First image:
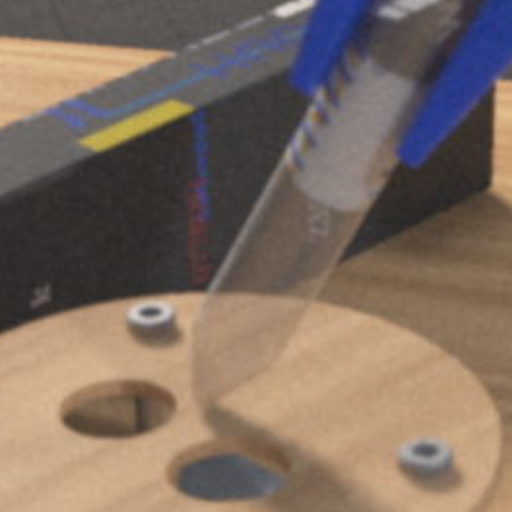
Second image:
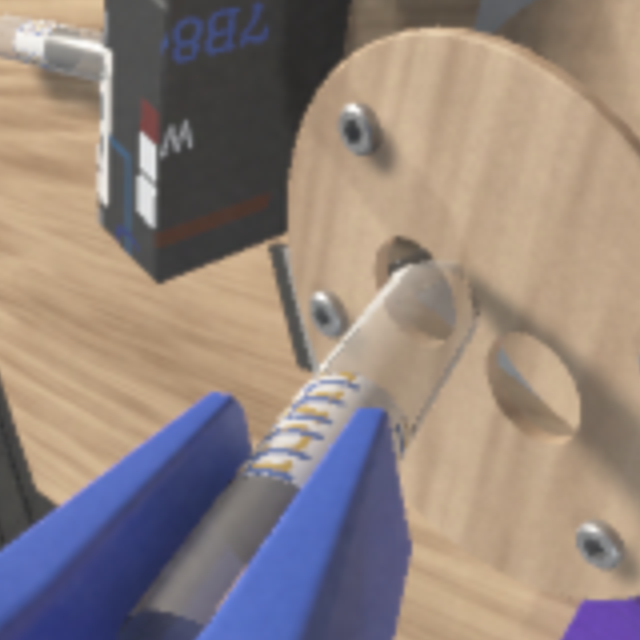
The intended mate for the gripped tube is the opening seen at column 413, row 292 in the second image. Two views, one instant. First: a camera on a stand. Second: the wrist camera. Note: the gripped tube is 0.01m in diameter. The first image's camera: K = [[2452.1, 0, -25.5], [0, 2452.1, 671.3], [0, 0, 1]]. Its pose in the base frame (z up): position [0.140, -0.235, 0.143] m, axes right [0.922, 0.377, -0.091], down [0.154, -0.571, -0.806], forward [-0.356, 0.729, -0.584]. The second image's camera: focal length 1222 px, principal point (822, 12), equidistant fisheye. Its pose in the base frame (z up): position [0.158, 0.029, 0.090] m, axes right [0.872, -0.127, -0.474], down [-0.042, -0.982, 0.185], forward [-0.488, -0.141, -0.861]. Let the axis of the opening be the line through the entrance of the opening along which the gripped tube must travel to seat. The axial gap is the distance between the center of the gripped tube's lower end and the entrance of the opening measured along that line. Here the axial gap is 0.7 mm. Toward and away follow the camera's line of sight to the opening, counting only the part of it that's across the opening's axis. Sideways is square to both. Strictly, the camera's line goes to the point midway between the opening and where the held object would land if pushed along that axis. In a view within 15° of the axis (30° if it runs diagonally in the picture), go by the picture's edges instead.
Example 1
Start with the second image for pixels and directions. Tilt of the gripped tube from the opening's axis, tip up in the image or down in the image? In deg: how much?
up, 13°
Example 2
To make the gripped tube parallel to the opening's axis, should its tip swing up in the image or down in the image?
down
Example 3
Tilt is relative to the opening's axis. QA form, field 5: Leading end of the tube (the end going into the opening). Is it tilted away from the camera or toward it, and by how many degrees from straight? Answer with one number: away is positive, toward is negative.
25°
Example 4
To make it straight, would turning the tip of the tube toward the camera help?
Yes
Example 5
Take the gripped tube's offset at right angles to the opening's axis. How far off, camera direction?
9 mm too close to the camera.
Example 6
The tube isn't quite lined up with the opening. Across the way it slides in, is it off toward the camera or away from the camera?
toward
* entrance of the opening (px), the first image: (117, 408)
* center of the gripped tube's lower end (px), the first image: (202, 396)
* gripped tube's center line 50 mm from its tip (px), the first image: (410, 38)
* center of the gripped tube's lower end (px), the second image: (455, 273)
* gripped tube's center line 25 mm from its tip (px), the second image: (379, 383)
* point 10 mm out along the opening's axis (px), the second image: (348, 324)
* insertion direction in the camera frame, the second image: [0.47, -0.18, 0.86]
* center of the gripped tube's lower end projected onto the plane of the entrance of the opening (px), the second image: (460, 271)
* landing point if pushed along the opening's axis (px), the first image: (202, 402)
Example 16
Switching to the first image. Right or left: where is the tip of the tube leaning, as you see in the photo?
left
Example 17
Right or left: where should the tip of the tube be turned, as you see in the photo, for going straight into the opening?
right
